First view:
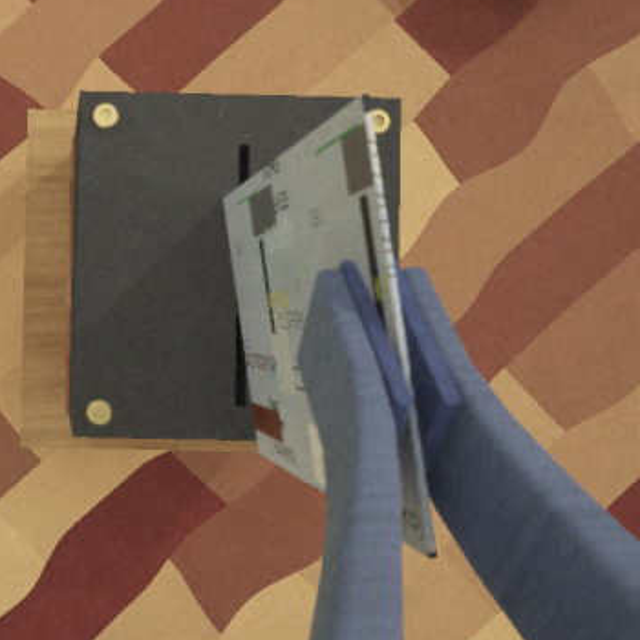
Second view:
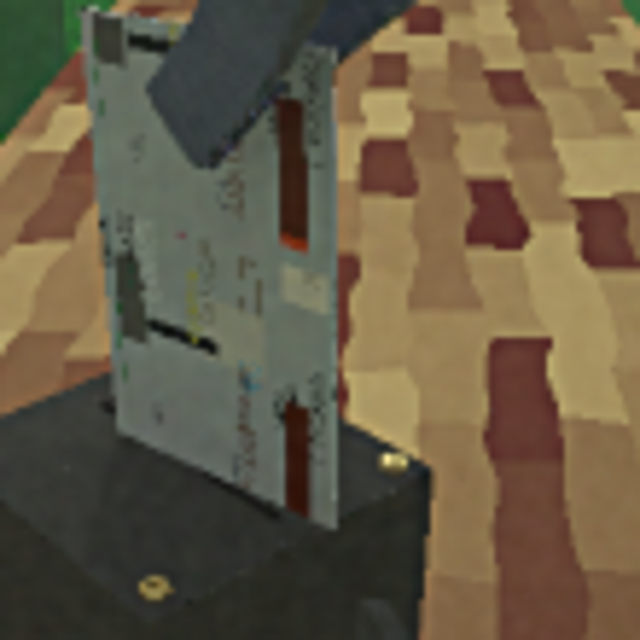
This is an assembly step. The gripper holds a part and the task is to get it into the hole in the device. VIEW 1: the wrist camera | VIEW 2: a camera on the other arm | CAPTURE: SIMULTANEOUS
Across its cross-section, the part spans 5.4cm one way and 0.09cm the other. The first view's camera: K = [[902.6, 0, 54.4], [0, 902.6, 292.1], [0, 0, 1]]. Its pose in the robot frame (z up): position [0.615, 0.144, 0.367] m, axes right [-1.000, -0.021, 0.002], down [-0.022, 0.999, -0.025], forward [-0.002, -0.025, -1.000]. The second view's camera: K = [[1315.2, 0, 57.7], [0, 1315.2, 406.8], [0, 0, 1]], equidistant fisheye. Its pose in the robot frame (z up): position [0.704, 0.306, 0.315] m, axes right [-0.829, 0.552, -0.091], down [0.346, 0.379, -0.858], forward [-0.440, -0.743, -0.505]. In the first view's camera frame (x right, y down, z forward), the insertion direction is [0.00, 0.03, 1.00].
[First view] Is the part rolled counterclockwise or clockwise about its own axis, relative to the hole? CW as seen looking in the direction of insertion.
Counterclockwise

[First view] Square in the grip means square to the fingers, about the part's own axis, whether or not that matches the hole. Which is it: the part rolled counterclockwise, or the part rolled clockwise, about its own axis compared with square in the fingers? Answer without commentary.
Counterclockwise

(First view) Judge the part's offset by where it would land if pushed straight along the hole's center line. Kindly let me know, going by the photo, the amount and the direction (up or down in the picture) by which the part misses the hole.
Down, 10.5 mm

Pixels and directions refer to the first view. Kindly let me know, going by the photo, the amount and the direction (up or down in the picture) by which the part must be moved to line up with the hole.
Up, 10.5 mm

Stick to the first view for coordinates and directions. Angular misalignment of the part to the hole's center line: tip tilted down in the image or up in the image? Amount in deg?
Down, 1°
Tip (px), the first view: (242,325)
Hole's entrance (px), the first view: (242,275)
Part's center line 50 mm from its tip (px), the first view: (310,324)
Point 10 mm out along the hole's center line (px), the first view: (252,273)
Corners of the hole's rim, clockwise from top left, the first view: (239,145), (249,145), (245,406), (234,406)
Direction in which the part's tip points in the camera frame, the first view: [0.00, 0.04, 1.00]
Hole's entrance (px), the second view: (185,457)
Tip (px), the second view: (220,477)
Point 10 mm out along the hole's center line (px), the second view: (183,413)
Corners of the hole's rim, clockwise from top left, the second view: (98,405), (107,402), (284,517), (275,522)
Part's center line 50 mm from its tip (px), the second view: (208,230)
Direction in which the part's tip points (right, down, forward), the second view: [0.10, 0.86, 0.50]
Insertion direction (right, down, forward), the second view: [0.09, 0.86, 0.51]
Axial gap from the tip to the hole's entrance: 0.0007 m
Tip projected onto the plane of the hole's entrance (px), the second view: (220,479)
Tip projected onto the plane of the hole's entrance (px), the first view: (242,325)

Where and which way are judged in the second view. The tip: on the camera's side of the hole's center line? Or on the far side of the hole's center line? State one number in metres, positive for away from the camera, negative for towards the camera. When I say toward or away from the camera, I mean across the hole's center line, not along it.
-0.0082

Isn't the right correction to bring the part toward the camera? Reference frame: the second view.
No
